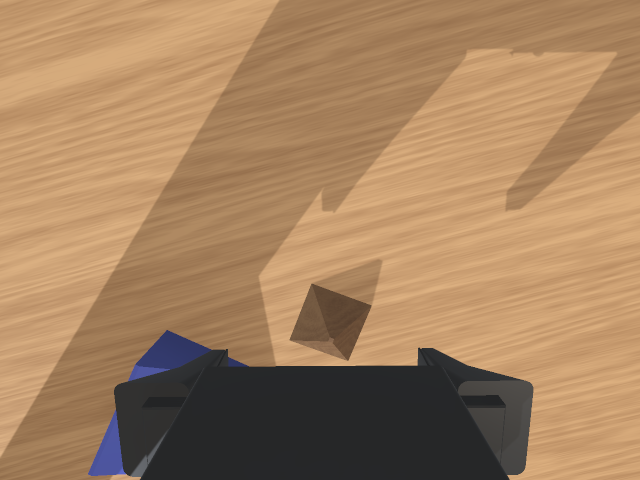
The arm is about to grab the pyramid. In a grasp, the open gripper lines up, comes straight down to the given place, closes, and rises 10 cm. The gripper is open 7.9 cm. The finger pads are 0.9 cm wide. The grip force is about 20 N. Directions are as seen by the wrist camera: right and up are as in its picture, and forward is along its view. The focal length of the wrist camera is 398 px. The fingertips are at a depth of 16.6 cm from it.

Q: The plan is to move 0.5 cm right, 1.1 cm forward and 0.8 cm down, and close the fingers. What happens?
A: The fingers miss it, and close on air.

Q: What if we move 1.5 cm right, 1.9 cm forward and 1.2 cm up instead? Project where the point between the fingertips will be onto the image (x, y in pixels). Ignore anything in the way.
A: (355, 321)

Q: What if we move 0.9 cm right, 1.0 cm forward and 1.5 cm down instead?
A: (342, 385)

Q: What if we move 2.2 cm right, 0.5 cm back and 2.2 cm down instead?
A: (377, 417)
